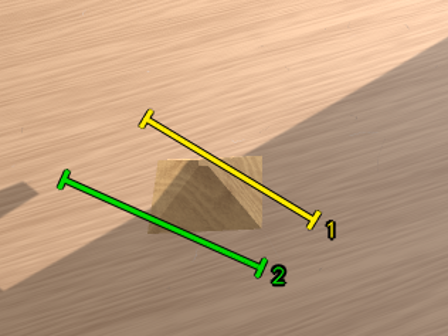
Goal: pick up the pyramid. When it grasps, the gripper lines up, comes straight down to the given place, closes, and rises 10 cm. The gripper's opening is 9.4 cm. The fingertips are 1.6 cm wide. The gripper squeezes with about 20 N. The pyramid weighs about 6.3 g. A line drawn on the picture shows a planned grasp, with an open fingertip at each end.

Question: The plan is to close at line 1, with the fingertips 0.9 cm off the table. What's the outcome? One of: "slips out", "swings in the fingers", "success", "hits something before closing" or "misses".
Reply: slips out
